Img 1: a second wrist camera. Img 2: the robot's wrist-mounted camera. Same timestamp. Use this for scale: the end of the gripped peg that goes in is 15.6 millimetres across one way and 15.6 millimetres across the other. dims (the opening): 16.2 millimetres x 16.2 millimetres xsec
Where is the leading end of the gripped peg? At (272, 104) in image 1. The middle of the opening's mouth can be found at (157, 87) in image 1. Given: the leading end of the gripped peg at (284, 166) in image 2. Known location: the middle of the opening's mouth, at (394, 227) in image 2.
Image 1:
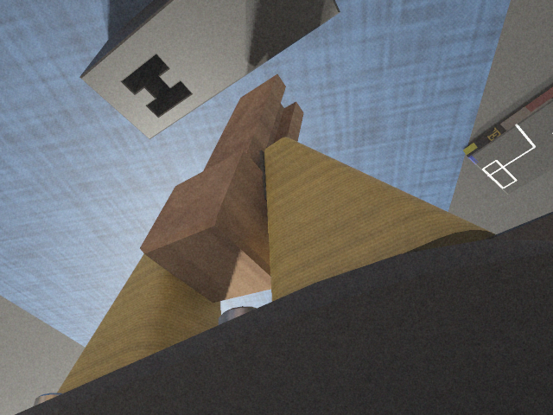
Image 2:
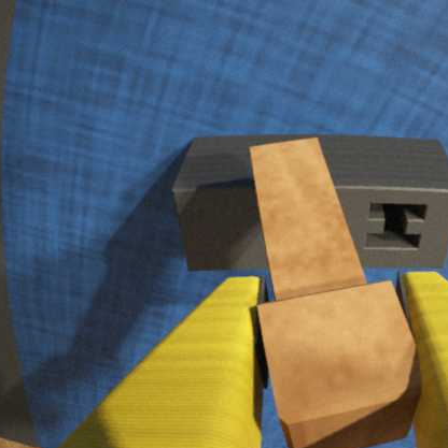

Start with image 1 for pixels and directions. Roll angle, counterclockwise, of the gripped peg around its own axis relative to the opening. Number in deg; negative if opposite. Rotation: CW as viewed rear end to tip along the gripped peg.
+3
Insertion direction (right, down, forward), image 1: [-0.05, -0.73, 0.68]
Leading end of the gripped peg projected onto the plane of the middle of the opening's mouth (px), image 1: (271, 93)
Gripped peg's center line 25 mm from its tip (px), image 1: (257, 146)
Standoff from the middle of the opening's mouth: 7.2 mm
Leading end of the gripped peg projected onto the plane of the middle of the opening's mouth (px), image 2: (286, 153)
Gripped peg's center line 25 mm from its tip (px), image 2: (302, 238)
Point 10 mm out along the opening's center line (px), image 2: (400, 248)
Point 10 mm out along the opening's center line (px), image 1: (151, 102)
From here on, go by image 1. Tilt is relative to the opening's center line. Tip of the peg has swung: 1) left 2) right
2
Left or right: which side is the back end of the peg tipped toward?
Left
